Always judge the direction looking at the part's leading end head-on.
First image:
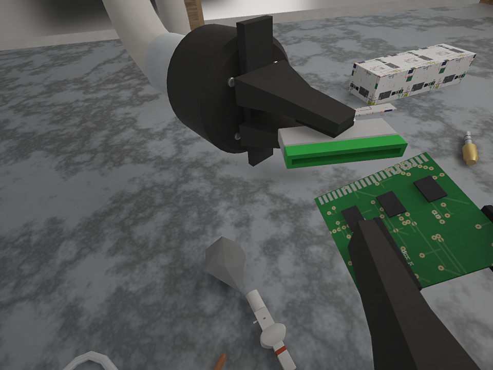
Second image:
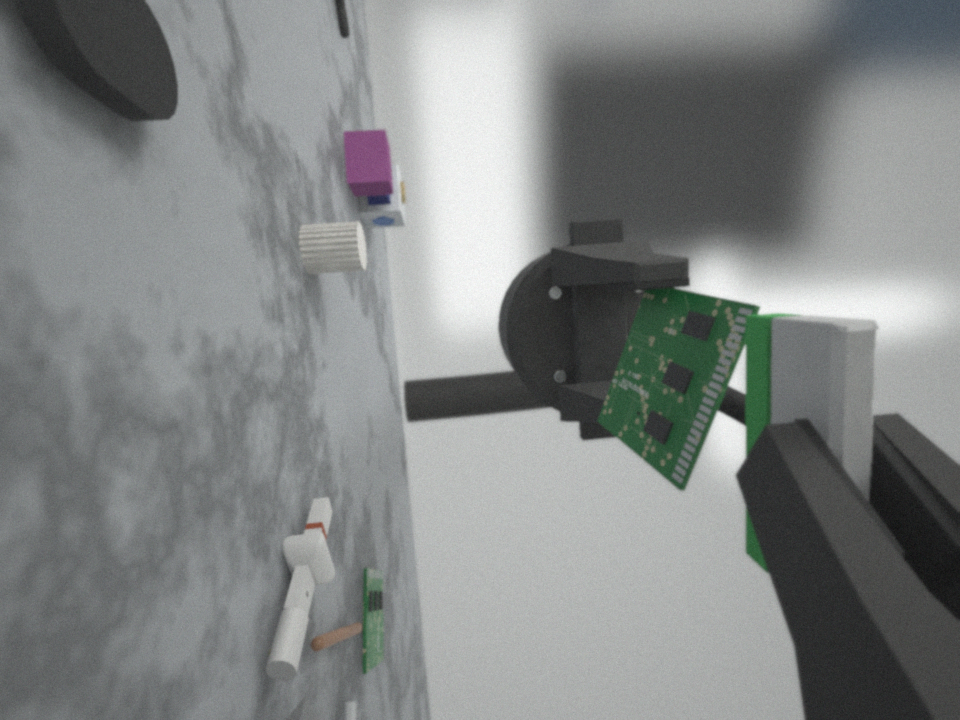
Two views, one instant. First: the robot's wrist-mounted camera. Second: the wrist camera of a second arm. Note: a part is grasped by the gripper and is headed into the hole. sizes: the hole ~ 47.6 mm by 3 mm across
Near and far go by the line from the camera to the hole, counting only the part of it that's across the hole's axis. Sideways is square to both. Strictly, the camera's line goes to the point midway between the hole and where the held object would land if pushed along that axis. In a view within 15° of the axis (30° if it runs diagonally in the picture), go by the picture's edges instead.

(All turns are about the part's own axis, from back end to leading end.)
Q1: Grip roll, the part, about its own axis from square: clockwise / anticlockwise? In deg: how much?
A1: Clockwise, 20°

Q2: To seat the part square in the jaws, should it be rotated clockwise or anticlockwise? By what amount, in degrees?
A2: Anticlockwise, 20°
